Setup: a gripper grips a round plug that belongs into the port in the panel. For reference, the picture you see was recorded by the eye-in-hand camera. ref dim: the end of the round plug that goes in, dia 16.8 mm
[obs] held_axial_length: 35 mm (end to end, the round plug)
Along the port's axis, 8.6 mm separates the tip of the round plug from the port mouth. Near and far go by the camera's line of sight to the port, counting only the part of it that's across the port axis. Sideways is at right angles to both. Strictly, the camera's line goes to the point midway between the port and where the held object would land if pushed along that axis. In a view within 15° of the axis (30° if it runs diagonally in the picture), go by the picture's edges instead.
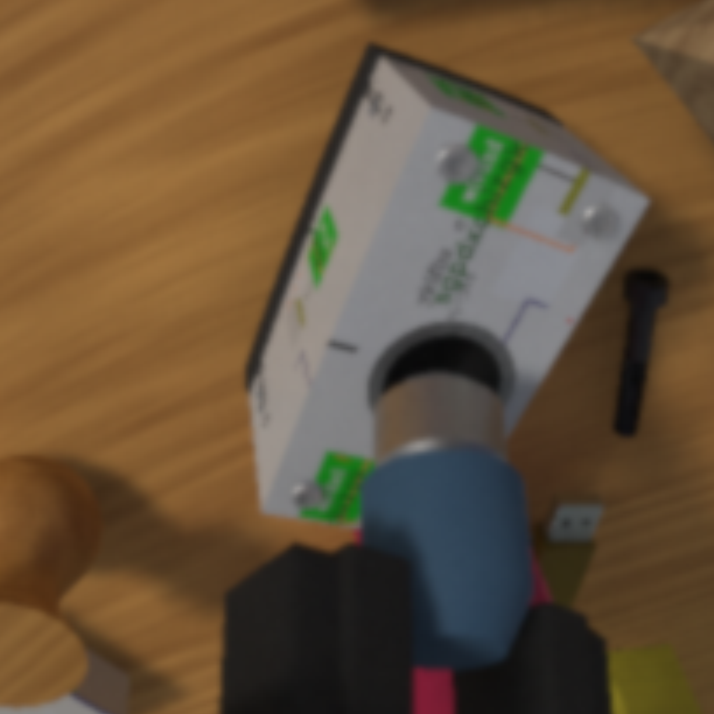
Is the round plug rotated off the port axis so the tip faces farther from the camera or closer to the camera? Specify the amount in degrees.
Closer, 16 deg
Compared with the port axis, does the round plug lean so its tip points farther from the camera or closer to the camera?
Closer
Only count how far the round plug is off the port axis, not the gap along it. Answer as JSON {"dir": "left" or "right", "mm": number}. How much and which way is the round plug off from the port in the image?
{"dir": "left", "mm": 1}
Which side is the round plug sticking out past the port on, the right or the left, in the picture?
left
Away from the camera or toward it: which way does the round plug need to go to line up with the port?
away
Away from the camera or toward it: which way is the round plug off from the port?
toward
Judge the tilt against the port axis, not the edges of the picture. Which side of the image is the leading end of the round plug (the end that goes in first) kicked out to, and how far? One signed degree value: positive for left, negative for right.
-15°
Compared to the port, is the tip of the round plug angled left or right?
Right.
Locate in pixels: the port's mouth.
(442, 386)
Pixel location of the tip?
(437, 399)
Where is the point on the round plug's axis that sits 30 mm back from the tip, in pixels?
(448, 614)
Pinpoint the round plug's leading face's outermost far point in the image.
(450, 422)
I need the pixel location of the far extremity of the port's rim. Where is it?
(459, 429)
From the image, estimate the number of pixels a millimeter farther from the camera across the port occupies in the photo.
5.6
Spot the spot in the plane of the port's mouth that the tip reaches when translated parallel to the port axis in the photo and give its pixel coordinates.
(423, 364)
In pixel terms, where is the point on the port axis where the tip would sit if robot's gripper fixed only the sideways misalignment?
(456, 421)
